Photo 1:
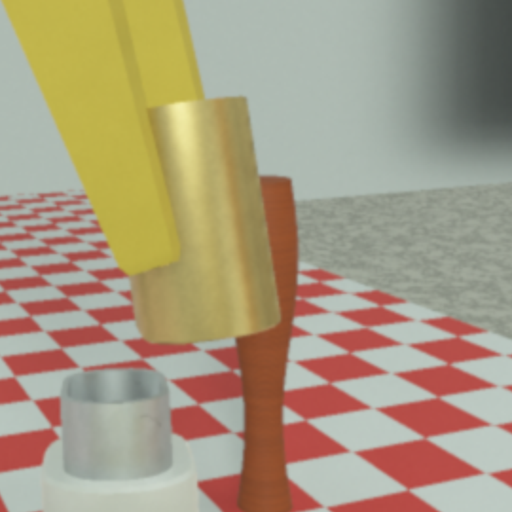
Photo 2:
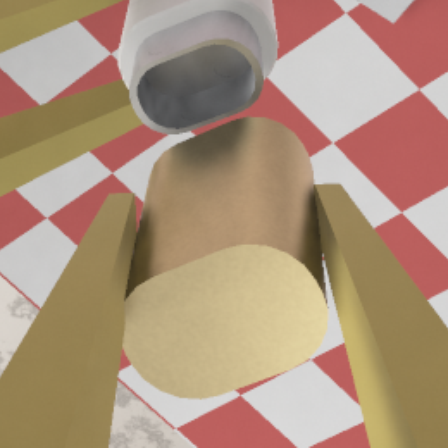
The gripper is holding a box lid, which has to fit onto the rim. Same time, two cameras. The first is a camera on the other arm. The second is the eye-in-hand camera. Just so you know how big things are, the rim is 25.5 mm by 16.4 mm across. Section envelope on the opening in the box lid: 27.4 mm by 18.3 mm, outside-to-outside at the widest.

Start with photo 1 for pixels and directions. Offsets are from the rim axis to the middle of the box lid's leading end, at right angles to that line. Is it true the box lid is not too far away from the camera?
No
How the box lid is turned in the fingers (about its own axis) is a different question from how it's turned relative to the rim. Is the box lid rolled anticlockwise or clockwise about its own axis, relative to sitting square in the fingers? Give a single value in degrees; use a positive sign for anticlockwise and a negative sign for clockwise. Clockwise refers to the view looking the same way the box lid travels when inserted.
24
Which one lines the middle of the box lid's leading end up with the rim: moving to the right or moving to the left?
left
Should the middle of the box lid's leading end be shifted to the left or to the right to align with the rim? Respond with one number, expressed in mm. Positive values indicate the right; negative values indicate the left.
-14.7
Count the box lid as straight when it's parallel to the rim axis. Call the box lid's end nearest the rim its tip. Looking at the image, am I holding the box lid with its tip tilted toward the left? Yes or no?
No
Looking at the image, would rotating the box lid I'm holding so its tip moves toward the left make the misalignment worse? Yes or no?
No
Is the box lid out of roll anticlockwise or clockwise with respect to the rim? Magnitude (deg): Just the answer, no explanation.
anticlockwise, 3°
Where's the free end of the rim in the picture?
(114, 384)
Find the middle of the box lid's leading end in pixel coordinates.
(205, 324)
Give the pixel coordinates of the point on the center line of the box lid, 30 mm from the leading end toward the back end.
(176, 134)
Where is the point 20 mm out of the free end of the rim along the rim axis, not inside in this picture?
(107, 255)
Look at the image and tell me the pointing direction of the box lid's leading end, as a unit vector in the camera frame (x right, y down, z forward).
[0.15, 0.99, -0.04]
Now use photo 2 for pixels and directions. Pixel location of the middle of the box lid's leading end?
(230, 179)
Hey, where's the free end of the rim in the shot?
(195, 87)
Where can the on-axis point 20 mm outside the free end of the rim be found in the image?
(192, 157)
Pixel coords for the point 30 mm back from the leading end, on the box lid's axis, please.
(222, 303)
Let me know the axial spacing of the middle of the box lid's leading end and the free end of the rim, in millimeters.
8.6 mm
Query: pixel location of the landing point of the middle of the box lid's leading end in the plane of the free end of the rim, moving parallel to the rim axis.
(229, 148)
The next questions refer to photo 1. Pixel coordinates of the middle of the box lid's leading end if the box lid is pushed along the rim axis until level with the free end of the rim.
(208, 379)
